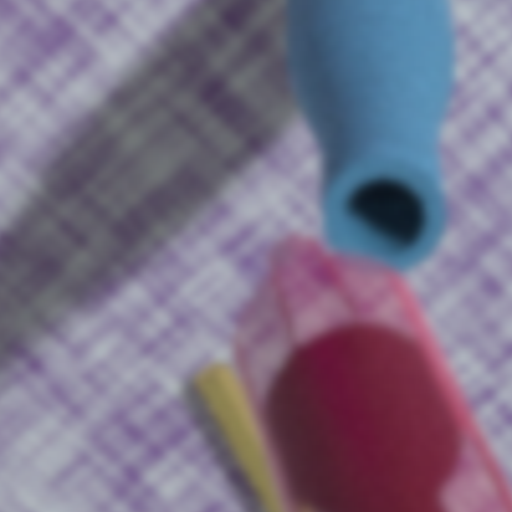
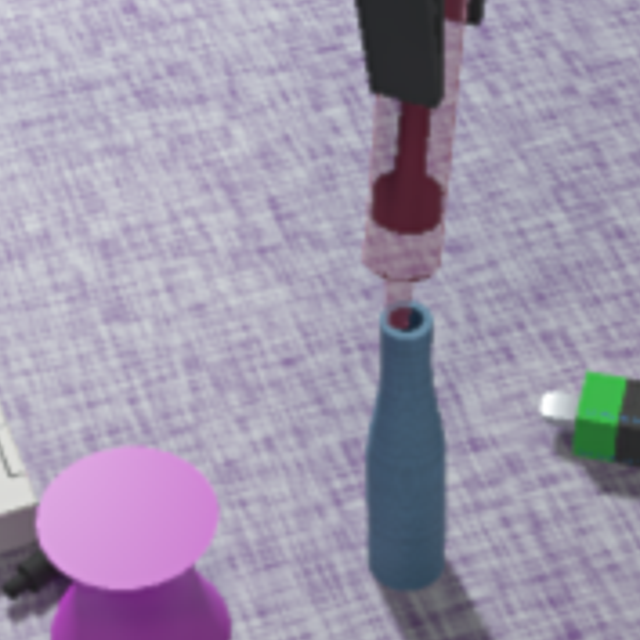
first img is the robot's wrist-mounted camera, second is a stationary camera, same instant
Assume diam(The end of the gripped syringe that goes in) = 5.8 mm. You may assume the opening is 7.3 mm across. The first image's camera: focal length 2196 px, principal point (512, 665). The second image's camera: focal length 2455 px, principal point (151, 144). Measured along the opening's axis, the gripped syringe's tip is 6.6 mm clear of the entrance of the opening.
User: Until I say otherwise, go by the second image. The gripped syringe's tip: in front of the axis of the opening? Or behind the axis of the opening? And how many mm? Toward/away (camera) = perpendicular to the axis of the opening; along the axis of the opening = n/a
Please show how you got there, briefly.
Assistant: The second image: tip at (396, 322), opening at (406, 319)
The first image: tip at (296, 258), opening at (384, 217)
Let g be the gap along the axis, d the offset away from the second image's camera, and s the offset to the right in the second image
s ≈ -2.0 mm
In the second image it looks -0.7 mm out along the axis: 0.7 g + 0.72 d = -0.7
In the first image it looks -7.6 mm across the axis (right is positive): 0.95 d + 0.3 s = -7.6
Solving: g = 6.6 mm, d = -7.4 mm
Final answer: 7.4 mm in front
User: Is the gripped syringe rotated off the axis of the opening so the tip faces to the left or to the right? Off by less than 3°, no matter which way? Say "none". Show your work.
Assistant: Tip at (396, 322)
30 mm back along its center line: (407, 197)
If it were straight, that would be at (395, 212)
The difference has a component of 11.5 px to the right
At about 5.25 px/mm, that's 11.5 / 5.25 = 2.2 mm
Its tail end leans asin(2.2 / 30) = 4° that way, so its tip points to the left
Final answer: left
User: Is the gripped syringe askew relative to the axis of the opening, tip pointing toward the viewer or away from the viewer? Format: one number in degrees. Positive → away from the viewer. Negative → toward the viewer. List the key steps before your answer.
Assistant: Tip at (396, 322)
30 mm back along its center line: (407, 197)
If it were straight, that would be at (395, 212)
The difference has a component of 16.7 px away from the viewer
At about 3.57 px/mm, that's 16.7 / 3.57 = 4.7 mm
Its tail end leans asin(4.7 / 30) = 9° that way, so its tip points toward the viewer
Final answer: -9
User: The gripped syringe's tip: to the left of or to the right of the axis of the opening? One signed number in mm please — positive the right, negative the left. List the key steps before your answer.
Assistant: Tip at (396, 322), opening at (406, 319)
Gap along the axis ≈ 6.6 mm
Pushed straight in, it lands at (396, 345)
Its miss has a component of 10.1 px to the left
Scale that way ≈ 4.98 px/mm
Offset = 10.1 / 4.98 = 2.0 mm
Final answer: -2.0
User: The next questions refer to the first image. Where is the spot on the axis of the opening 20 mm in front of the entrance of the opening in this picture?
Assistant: (392, 320)
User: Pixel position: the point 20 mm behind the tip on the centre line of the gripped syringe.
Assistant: (341, 369)
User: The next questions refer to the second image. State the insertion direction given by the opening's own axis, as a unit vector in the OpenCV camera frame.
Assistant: [0.07, 0.75, 0.66]
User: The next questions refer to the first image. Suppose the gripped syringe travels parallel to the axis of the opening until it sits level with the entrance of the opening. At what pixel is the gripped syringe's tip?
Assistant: (296, 226)
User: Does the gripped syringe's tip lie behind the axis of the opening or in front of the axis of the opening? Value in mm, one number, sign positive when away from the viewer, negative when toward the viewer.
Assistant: 0.7
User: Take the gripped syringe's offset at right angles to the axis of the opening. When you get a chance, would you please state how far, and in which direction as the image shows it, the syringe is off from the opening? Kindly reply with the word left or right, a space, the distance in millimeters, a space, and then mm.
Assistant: left 7.6 mm
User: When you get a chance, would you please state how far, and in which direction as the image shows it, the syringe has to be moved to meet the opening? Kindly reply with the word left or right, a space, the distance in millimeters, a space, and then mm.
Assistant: right 7.6 mm
